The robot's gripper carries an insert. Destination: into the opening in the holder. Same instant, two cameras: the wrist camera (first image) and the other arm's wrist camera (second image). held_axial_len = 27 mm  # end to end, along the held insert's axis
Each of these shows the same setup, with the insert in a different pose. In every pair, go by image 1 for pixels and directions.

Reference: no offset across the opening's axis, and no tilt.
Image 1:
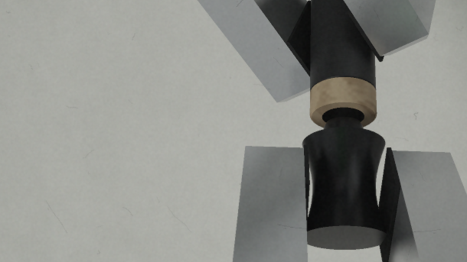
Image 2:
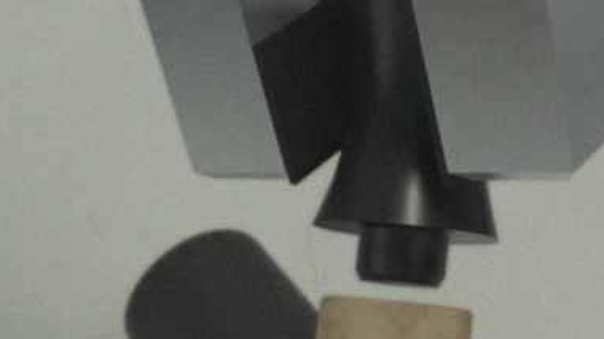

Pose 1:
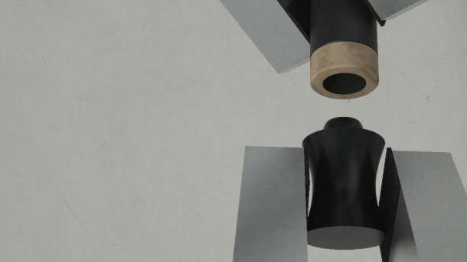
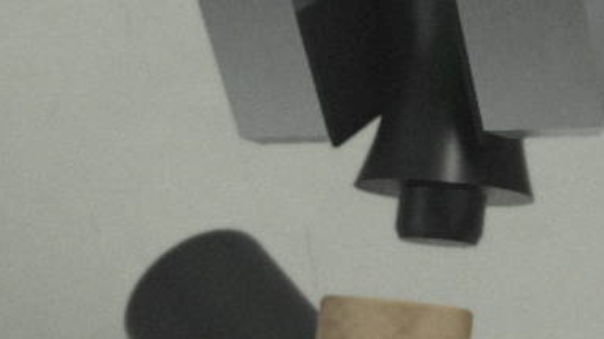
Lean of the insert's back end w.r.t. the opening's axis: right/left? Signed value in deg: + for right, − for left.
0
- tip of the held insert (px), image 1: (343, 124)
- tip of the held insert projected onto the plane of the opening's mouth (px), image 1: (342, 97)
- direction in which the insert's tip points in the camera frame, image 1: [0.02, -0.93, 0.37]

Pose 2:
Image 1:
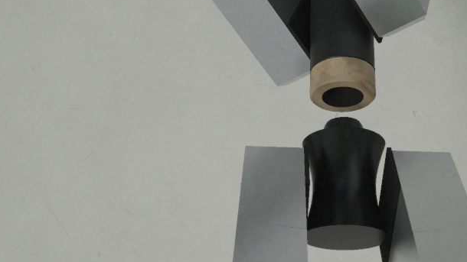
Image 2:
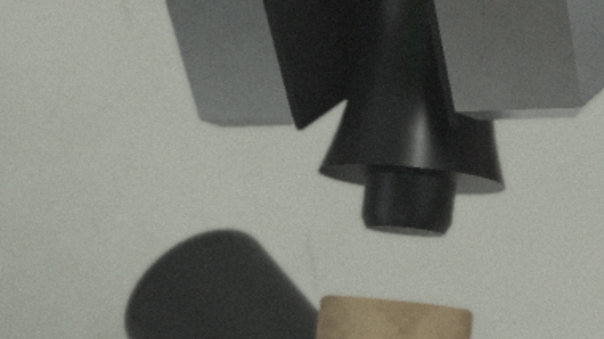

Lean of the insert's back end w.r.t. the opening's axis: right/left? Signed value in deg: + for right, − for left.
0
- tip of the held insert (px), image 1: (343, 124)
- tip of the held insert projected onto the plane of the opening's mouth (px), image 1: (342, 97)
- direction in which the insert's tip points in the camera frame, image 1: [0.02, -0.92, 0.39]

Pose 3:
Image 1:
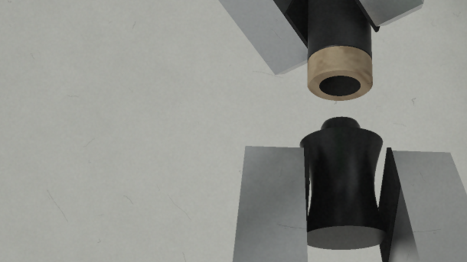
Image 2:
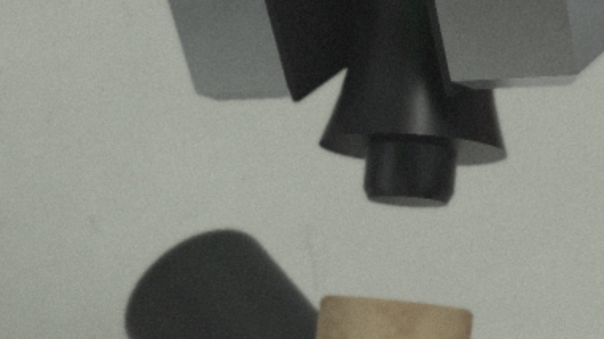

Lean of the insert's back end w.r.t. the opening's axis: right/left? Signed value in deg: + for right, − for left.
1
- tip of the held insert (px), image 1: (340, 124)
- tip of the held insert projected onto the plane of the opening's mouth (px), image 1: (339, 85)
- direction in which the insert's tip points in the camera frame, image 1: [0.00, -0.93, 0.37]
